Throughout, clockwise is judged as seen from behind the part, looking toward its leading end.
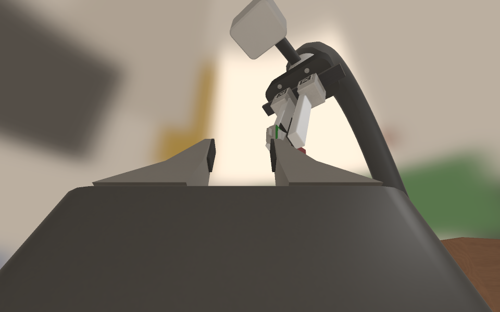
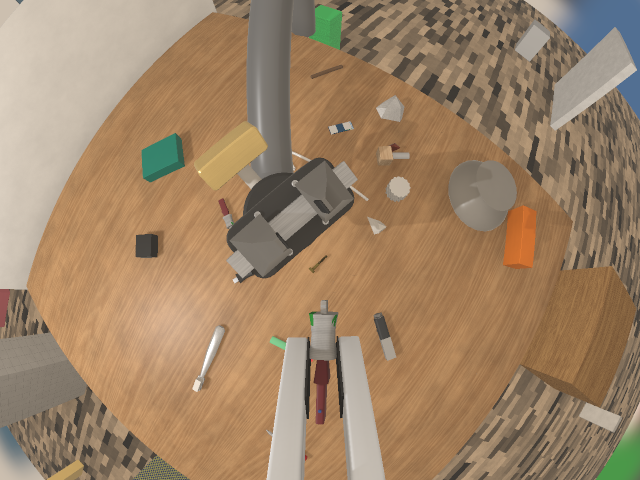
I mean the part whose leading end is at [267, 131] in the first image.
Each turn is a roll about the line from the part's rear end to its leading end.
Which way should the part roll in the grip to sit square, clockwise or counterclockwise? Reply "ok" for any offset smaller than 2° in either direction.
clockwise
